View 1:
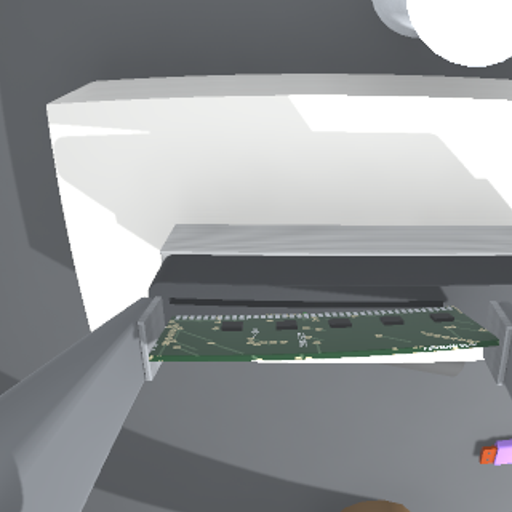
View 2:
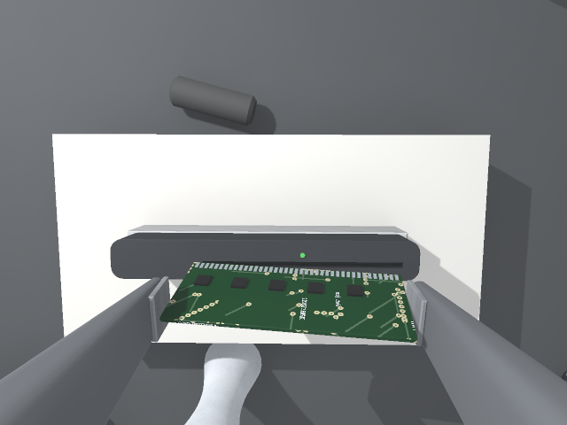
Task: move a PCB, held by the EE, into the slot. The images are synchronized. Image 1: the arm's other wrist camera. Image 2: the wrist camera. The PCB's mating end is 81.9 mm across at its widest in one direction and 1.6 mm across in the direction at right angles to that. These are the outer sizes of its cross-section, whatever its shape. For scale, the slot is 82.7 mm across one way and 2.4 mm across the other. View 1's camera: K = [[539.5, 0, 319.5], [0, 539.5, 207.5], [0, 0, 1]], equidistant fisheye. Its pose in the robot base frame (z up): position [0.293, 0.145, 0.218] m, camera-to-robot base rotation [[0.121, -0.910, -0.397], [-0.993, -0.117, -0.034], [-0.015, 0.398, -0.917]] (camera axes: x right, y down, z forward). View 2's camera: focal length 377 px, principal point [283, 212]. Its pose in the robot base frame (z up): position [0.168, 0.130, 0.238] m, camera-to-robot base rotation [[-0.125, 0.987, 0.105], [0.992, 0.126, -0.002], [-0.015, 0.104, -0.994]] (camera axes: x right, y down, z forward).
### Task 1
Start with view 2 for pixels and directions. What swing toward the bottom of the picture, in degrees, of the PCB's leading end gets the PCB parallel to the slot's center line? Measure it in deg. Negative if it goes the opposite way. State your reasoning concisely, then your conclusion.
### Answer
Leading end at [294, 269]
30 mm back along its center line: [284, 321]
If it were straight, that would be at [295, 293]
The difference has a component of 30.1 px toward the bottom of the picture
At about 3.02 px/mm, that's 30.1 / 3.02 = 10.0 mm
Its rear end leans asin(10.0 / 30) = 19° that way, so its leading end points toward the top of the picture
So: 19

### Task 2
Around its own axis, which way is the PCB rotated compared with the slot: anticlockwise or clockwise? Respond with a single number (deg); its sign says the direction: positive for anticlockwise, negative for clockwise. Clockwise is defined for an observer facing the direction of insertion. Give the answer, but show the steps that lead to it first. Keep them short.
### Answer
Across its leading end, its midline runs from [199, 263] to [395, 275]
Matched to the slot, that would run from [199, 264] to [395, 275]
So it's rolled about 0°
So: 0

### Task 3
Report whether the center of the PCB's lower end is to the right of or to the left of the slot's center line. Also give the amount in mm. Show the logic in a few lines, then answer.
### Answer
Leading end at [294, 269], slot at [302, 264]
Gap along the axis ≈ 6.4 mm
Pushed straight in, it lands at [294, 265]
Its miss has a component of 8.5 px to the left
Scale that way ≈ 2.43 px/mm
Offset = 8.5 / 2.43 = 3.5 mm
So: 3.5 mm left

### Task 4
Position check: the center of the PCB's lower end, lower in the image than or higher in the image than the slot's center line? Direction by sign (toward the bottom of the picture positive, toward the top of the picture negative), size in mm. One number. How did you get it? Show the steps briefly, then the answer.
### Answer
Leading end at [294, 269], slot at [302, 264]
Gap along the axis ≈ 6.4 mm
Pushed straight in, it lands at [294, 265]
Its miss has a component of 1.0 px toward the bottom of the picture
Scale that way ≈ 2.38 px/mm
Offset = 1.0 / 2.38 = 0.4 mm
So: 0.4
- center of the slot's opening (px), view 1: [304, 304]
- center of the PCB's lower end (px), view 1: [316, 315]
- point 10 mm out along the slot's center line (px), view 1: [303, 324]
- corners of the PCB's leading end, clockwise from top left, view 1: [178, 315], [447, 306], [447, 311], [179, 321]
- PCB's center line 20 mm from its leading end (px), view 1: [324, 336]
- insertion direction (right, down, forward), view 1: [0.02, -0.40, 0.92]
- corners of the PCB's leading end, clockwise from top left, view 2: [198, 262], [396, 274], [395, 277], [199, 265]
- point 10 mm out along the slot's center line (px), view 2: [303, 270]
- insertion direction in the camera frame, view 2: [0.01, -0.10, 0.99]
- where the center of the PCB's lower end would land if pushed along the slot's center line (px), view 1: [316, 303]

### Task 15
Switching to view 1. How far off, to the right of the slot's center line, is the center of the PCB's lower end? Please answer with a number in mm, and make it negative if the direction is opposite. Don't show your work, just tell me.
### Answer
3.5
